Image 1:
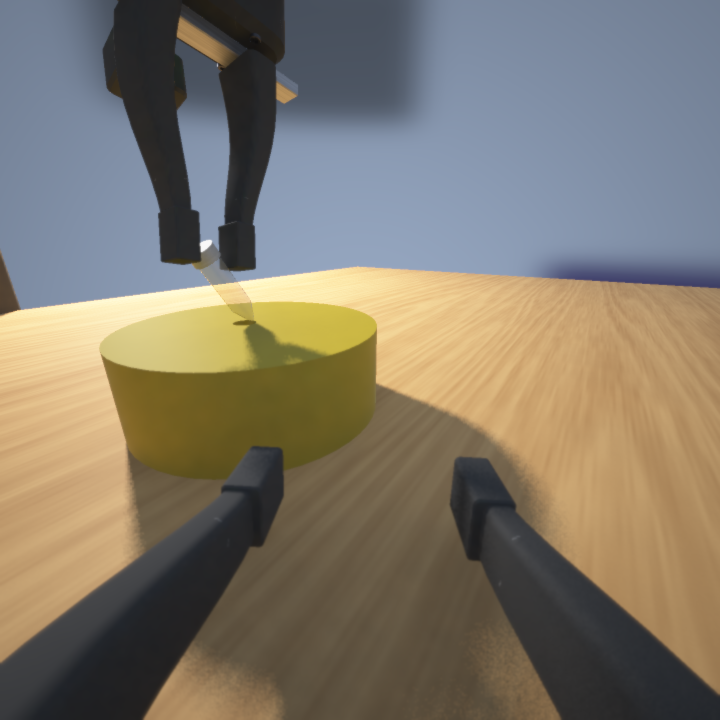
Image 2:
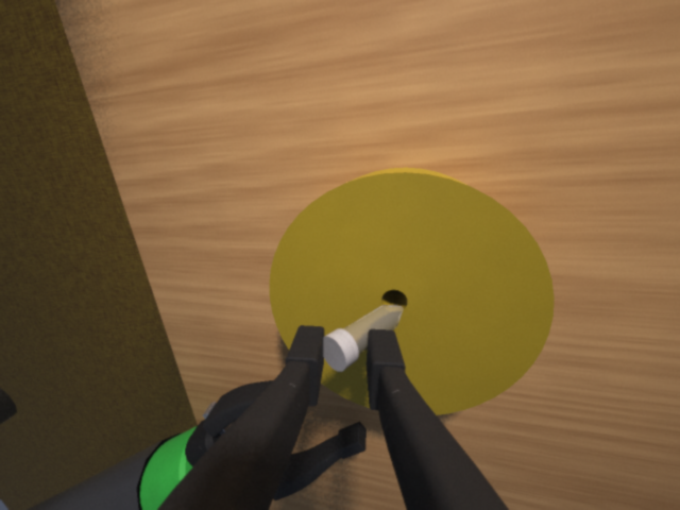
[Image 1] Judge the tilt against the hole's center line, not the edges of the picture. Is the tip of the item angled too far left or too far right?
Too far right
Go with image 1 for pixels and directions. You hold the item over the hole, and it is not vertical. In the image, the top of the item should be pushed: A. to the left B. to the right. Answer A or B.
B
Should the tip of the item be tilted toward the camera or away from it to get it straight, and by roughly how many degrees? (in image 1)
Toward the camera, 18°
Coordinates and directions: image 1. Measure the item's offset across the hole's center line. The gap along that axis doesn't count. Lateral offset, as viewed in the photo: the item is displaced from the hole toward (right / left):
Right
